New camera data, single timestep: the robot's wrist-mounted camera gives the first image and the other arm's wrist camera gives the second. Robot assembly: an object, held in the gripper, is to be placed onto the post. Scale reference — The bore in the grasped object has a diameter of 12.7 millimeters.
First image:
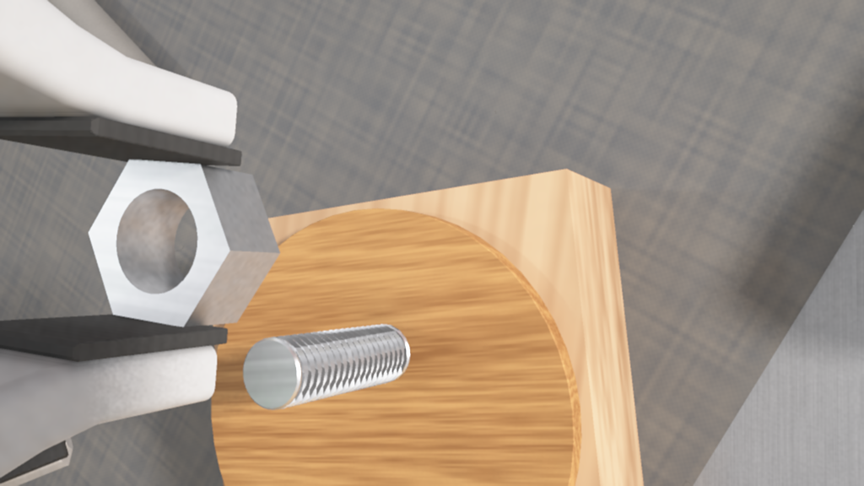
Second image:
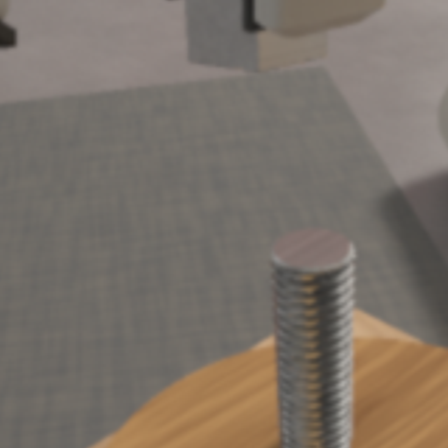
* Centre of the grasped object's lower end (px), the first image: x=212, y=244
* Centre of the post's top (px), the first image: x=269, y=374
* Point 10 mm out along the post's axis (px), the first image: x=227, y=381
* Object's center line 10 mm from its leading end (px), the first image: x=156, y=241
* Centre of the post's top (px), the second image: x=312, y=247
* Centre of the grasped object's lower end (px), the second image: x=256, y=48
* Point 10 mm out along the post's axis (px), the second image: x=311, y=182
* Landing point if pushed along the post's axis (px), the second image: x=263, y=185
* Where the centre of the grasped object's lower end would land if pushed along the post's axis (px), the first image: x=307, y=249
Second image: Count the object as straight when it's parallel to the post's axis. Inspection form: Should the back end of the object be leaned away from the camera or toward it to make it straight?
The back end should be leaned 1.6° toward the camera.
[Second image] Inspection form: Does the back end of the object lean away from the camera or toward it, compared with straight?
The back end leans 1.6° away from the camera.
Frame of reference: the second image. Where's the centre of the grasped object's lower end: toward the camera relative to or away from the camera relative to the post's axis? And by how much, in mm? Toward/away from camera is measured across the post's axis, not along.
Away, 20.0 mm
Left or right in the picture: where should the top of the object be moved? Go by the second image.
Left
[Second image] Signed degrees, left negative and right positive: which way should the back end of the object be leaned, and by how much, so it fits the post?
-2.0°
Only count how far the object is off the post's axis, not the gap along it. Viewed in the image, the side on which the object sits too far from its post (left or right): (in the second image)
Left
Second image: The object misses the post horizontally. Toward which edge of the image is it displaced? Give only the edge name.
left
